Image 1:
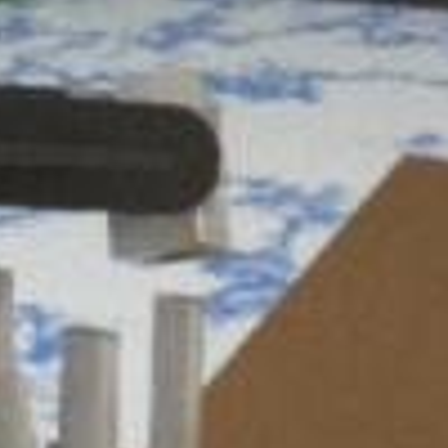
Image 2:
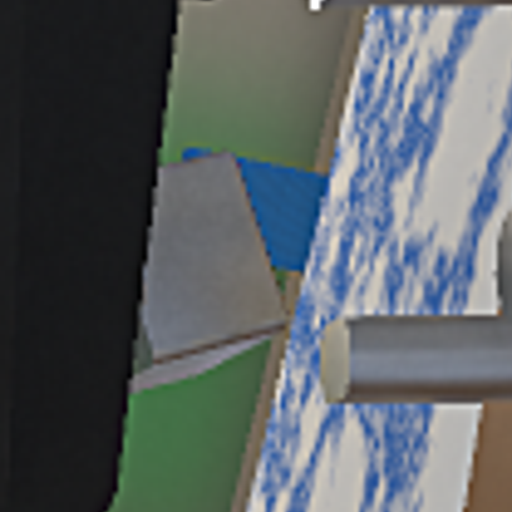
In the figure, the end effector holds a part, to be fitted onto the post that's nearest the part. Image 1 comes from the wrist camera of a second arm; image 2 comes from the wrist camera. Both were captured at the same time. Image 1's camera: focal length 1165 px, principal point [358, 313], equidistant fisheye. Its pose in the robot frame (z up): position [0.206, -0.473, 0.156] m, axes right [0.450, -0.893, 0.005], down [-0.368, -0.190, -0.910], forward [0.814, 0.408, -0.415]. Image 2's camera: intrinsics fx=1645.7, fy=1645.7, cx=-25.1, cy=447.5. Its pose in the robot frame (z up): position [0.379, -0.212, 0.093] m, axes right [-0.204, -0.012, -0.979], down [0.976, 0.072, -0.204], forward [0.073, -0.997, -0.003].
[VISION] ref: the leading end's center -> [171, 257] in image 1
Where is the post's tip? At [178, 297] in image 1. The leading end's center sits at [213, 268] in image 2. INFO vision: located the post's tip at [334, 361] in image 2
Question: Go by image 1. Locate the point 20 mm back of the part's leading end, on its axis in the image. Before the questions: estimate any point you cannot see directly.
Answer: [163, 154]

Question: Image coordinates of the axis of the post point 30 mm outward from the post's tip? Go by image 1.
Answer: [186, 144]

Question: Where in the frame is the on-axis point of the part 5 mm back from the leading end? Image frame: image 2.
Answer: [161, 281]

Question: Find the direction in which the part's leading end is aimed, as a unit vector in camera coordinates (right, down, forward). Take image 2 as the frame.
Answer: [0.91, -0.26, 0.31]

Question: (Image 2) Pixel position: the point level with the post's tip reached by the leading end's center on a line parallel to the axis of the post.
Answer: [325, 266]

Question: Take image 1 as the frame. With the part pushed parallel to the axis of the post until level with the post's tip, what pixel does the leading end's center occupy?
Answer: [169, 306]

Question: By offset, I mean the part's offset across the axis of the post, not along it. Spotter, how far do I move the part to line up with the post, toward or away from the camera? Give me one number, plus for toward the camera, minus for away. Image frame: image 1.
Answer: -8 mm

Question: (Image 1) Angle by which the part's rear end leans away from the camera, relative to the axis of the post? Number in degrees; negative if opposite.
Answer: 21

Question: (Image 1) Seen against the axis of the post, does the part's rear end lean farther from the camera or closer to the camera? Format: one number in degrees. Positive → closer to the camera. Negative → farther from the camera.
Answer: -21

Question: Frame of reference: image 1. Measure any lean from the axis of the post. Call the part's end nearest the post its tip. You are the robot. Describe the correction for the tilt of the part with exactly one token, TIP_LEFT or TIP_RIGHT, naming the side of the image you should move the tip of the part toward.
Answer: TIP_LEFT

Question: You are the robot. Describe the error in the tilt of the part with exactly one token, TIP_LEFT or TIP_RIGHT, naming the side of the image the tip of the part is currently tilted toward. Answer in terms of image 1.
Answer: TIP_RIGHT

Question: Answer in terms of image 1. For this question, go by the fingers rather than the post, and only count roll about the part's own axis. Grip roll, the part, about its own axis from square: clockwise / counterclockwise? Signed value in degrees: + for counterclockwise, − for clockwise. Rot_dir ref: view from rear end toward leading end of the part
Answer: -24

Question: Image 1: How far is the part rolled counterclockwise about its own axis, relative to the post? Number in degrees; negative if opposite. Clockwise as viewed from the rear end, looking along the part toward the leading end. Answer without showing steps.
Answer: 3
